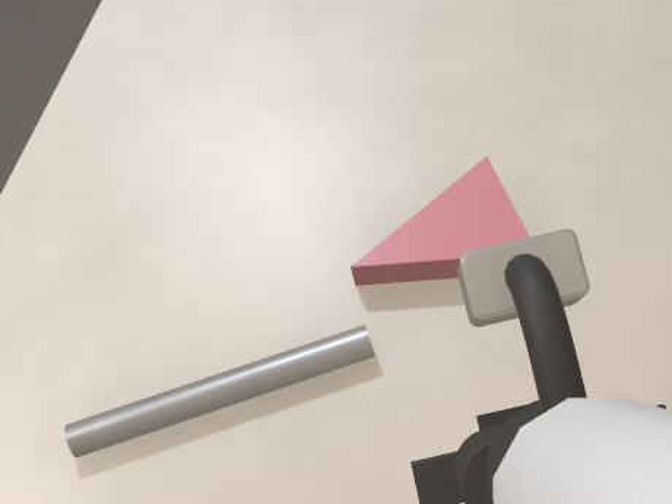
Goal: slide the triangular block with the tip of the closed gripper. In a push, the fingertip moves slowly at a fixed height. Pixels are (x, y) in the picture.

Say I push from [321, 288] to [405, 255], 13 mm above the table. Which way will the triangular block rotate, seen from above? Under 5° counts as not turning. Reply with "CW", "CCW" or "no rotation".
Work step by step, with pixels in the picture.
In the picture, it goes mostly right.
The center of mass is at [459, 234].
The push's line passes through the center of mass.
Pushing right, through the center of mass, slides it with almost no turn.
Answer: no rotation
